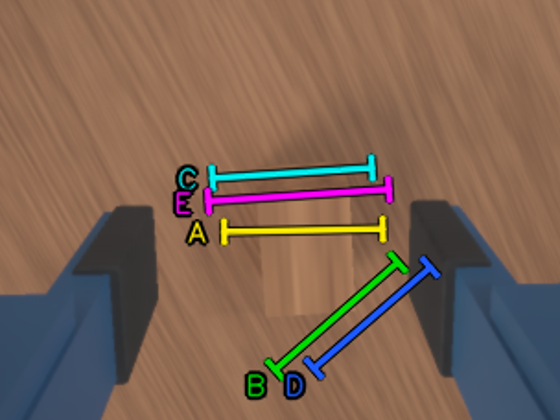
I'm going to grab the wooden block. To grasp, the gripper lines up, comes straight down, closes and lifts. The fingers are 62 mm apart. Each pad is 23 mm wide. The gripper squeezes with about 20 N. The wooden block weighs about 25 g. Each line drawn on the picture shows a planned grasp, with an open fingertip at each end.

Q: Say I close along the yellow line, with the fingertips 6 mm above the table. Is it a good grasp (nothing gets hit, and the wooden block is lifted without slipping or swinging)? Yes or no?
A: Yes
